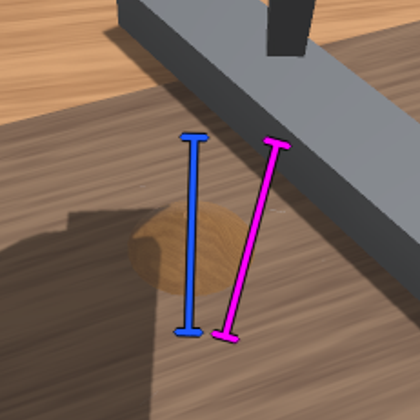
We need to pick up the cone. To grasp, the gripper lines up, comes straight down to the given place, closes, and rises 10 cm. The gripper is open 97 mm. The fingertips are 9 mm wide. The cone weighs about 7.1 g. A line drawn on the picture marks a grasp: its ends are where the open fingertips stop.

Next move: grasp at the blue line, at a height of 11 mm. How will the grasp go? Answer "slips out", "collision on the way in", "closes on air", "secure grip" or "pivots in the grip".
slips out
